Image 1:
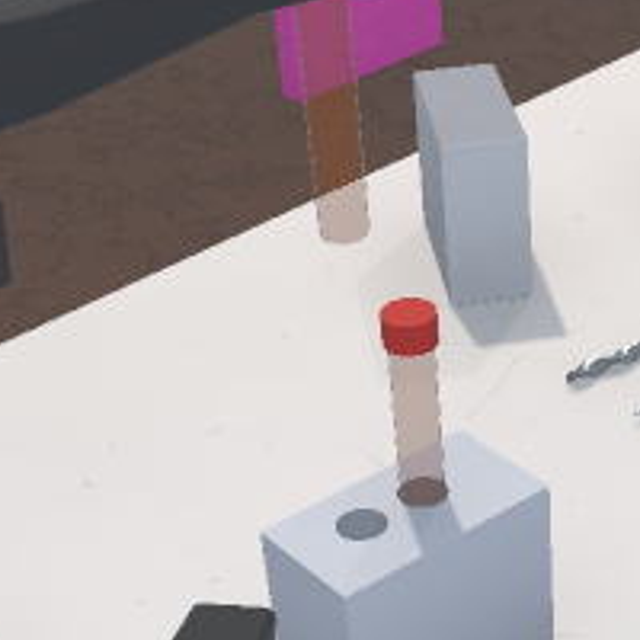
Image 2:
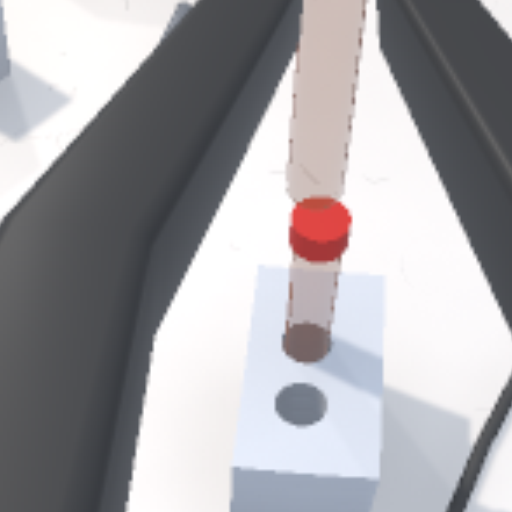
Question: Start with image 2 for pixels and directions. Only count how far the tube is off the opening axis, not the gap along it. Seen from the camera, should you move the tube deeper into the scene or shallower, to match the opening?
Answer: Shallower
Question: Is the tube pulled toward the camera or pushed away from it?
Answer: pushed
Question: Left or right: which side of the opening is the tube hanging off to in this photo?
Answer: left
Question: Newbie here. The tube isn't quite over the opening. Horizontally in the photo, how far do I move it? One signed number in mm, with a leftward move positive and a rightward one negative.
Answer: -2 mm
